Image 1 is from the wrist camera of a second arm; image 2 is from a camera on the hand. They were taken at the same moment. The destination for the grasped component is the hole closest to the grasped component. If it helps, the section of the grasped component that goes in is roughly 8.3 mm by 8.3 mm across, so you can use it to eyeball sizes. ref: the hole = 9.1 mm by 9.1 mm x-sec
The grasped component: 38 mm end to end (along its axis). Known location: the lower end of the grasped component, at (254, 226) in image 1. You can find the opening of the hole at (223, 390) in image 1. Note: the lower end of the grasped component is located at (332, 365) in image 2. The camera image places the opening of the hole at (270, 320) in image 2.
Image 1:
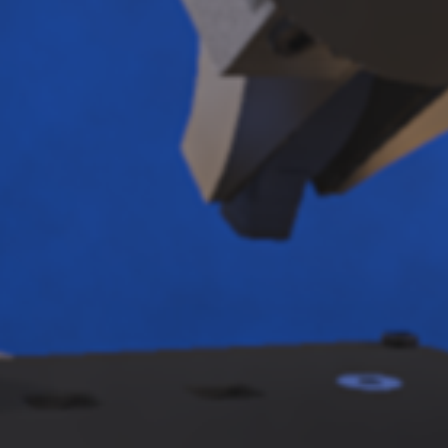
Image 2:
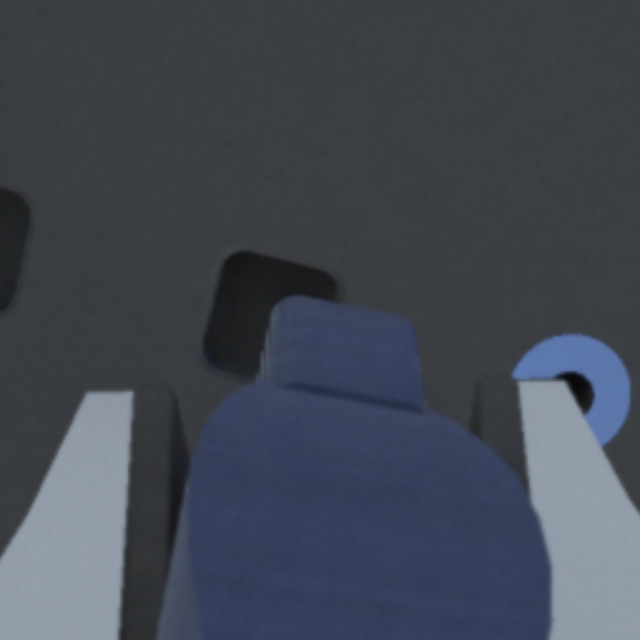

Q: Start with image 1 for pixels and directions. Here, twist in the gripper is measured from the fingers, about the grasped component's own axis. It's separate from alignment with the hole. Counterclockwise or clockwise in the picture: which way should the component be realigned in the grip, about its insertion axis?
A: counterclockwise
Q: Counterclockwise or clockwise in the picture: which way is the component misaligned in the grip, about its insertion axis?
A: clockwise
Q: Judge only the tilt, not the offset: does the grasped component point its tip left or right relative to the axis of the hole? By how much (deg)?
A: Left, 13 degrees
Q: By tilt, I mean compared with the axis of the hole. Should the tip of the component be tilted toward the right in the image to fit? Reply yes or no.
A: yes
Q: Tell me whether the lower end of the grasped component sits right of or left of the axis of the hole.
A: Right
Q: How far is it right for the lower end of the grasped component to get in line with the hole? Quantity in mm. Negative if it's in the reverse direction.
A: -3
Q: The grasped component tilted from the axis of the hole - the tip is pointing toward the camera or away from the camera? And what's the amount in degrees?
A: Away, 18 degrees
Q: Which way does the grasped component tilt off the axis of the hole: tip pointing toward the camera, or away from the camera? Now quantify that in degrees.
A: Away, 18 degrees
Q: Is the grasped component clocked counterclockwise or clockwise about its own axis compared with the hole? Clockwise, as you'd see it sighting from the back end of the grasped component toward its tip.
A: Counterclockwise
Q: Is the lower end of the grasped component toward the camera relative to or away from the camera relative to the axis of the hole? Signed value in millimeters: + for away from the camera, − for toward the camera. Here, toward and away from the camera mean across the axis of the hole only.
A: 2
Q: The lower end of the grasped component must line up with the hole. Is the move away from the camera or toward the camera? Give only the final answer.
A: Toward
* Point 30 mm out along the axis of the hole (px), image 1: (229, 169)
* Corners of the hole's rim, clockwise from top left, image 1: (180, 385), (239, 382), (267, 395), (206, 399)
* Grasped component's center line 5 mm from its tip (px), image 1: (263, 192)
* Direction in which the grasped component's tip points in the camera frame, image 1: [-0.29, 0.80, 0.53]
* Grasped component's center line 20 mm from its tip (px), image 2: (340, 577)
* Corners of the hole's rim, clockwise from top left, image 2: (224, 244), (345, 275), (314, 395), (196, 365)
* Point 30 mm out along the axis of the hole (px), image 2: (261, 371)
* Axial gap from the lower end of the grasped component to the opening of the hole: 22 mm
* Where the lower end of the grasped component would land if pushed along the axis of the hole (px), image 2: (323, 329)
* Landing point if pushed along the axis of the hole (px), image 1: (248, 388)
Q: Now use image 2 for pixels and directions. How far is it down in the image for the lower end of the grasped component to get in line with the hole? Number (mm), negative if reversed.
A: -1
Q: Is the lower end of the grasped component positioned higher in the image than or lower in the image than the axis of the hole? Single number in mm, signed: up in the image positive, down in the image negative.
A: -1
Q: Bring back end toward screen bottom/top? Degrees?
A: Toward screen top, 22°
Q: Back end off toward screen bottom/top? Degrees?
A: Toward screen bottom, 22°
